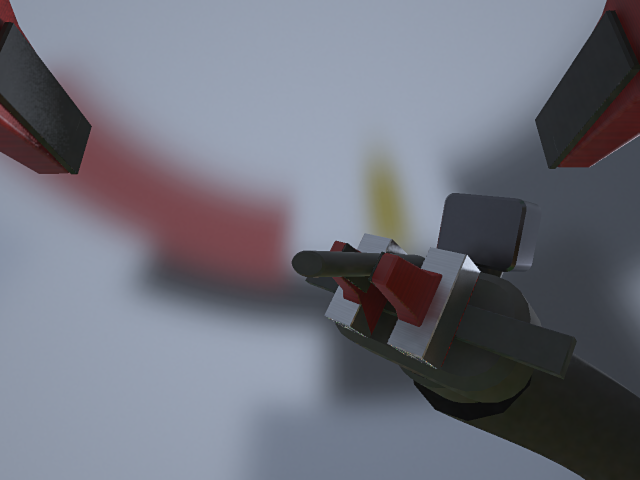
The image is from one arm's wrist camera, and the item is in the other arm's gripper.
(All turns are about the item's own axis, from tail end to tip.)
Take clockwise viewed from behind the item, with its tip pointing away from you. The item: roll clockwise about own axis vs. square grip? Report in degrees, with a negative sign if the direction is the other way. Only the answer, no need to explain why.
8

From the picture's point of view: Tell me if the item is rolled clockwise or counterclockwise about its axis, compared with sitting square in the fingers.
counterclockwise

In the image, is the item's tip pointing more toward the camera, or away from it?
toward

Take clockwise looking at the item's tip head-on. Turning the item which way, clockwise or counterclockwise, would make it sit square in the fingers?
clockwise
